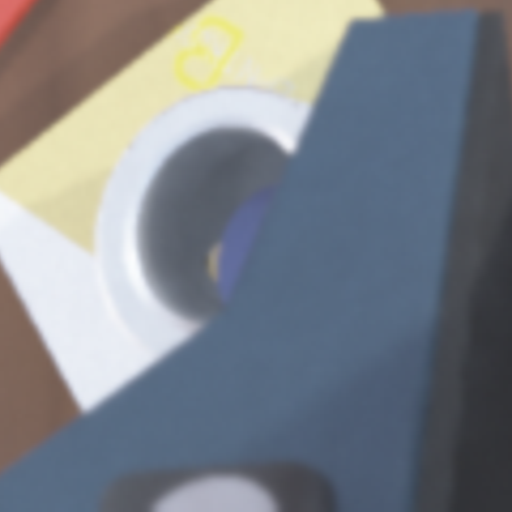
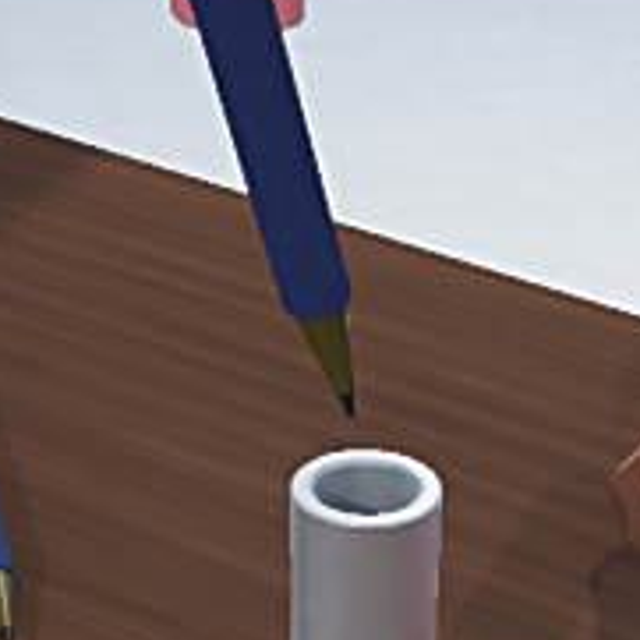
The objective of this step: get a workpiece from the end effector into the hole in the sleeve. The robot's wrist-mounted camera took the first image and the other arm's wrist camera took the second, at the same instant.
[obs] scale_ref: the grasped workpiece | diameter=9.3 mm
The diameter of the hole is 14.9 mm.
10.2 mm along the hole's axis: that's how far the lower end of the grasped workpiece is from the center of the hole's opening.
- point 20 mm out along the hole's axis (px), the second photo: (368, 358)
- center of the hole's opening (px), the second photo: (366, 485)
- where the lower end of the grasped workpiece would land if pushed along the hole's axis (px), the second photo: (351, 478)
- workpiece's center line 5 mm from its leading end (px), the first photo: (225, 261)
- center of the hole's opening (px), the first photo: (221, 221)
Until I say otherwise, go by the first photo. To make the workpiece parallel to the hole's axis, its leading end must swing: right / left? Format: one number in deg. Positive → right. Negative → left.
19
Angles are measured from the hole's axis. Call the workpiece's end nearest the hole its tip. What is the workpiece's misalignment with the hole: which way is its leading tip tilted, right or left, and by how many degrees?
Left, 19 degrees
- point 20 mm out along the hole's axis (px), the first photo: (200, 219)
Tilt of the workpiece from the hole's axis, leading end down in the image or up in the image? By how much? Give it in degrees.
down, 1 degree
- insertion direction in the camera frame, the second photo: [-0.08, 0.83, 0.55]
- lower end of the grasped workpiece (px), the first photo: (209, 262)
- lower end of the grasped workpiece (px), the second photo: (351, 415)
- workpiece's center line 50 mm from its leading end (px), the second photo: (263, 110)
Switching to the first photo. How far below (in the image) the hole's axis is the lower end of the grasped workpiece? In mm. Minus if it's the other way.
2.9
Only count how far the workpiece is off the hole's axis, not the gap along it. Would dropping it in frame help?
No
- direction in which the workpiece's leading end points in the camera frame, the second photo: [0.11, 0.66, 0.75]
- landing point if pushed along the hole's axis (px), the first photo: (220, 261)
